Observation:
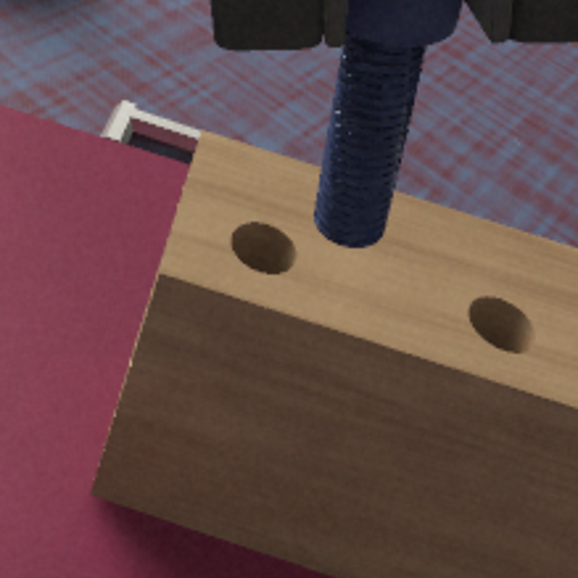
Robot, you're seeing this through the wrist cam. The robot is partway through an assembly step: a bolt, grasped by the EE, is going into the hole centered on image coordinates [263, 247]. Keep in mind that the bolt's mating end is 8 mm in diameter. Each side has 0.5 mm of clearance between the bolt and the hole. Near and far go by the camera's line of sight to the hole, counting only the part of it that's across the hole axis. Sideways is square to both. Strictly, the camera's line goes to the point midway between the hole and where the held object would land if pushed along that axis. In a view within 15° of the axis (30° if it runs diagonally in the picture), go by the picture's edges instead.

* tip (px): [349, 223]
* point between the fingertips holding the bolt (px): [398, 7]
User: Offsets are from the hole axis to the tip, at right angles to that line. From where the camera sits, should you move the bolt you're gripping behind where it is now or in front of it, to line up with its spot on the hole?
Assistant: Behind
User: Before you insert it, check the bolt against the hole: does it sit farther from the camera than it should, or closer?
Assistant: Closer
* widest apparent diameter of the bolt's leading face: 72 px
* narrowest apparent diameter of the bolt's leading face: 50 px
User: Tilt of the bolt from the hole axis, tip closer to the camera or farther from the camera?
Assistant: farther
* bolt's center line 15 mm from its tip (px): [370, 114]
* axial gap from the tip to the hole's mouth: 22.1 mm
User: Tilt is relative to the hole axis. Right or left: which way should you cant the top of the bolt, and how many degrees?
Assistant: Right, 9 degrees
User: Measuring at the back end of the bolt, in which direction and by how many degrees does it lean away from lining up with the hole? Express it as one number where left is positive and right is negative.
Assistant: +9°
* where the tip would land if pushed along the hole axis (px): [291, 355]
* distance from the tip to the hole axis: 16.8 mm
